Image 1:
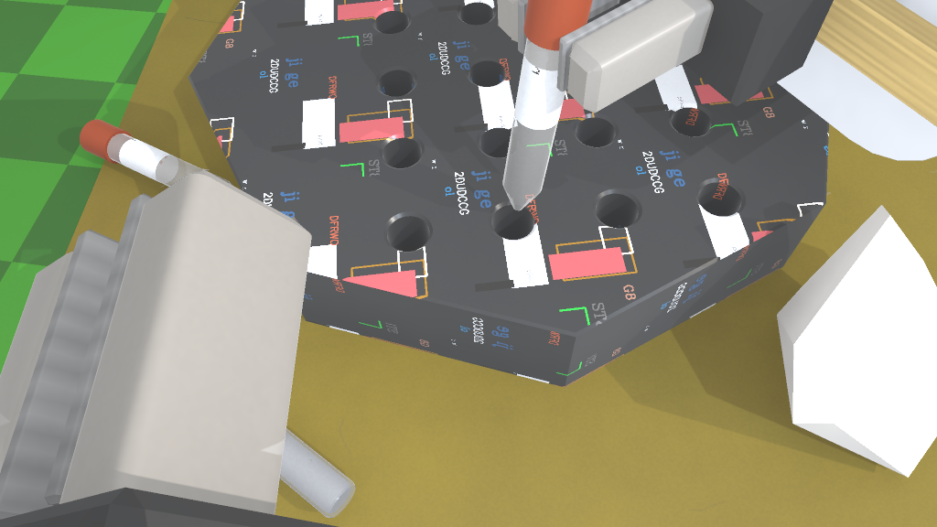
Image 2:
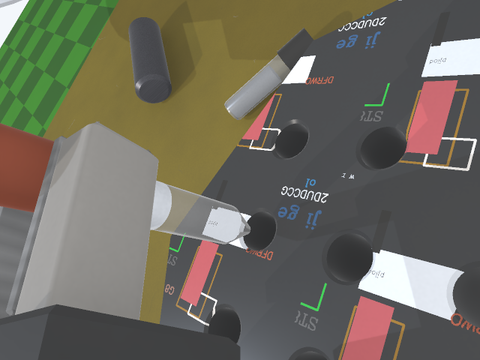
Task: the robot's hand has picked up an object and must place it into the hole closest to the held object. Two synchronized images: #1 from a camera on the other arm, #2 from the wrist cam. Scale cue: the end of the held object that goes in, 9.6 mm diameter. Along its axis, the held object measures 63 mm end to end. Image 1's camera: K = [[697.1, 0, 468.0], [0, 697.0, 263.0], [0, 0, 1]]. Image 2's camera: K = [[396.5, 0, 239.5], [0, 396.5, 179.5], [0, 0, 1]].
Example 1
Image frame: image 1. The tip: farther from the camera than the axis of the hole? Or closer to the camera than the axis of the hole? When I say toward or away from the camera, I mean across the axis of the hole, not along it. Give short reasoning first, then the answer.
Image 1: tip at [517, 207], hole at [513, 220]
Image 2: tip at [246, 229], hole at [257, 230]
Let g be the gap along the axis, d the offset away from image 1's camera, and s the offset to the right in image 1
s ≈ 1.1 mm
In image 1 it looks 3.3 mm out along the axis: 0.57 g + 0.82 d = 3.3
In image 2 it looks 2.4 mm out along the axis: 0.64 g - 0.76 d + 0.04 s = 2.4
Solving: g = 4.6 mm, d = 0.8 mm
Answer: farther

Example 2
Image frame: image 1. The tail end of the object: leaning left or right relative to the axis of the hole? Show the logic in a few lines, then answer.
Tip at [517, 207]
50 mm back along its center line: [552, 38]
If it were straight, that would be at [524, 50]
The difference has a component of 27.4 px right
At about 5.3 px/mm, that's 27.4 / 5.3 = 5.2 mm
Its tail end leans asin(5.2 / 50) = 6° that way, so its tip points left
Answer: right

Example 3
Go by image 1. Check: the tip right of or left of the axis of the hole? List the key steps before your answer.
Tip at [517, 207], hole at [513, 220]
Gap along the axis ≈ 4.7 mm
Pushed straight in, it lands at [517, 217]
Its miss has a component of 4.2 px right
Scale that way ≈ 3.93 px/mm
Offset = 4.2 / 3.93 = 1.1 mm
Answer: right

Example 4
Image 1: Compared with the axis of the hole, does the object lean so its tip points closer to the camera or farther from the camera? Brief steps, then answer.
If it were straight, the object would be seen about 36° from end-on
It's seen about 41° from end-on
Its tail end leans 41 - 36 = 5° farther from the camera, so its tip points closer to the camera
Answer: closer

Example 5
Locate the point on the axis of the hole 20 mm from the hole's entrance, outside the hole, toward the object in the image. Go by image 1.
[514, 170]

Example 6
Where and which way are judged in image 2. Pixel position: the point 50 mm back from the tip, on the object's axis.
[64, 182]

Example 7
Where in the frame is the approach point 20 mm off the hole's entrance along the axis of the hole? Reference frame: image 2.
[207, 205]

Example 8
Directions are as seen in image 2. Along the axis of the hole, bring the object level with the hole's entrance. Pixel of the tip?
[257, 234]

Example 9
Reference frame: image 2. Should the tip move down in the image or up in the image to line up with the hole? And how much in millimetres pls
up, 1.1 mm

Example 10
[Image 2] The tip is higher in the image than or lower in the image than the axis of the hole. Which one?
lower
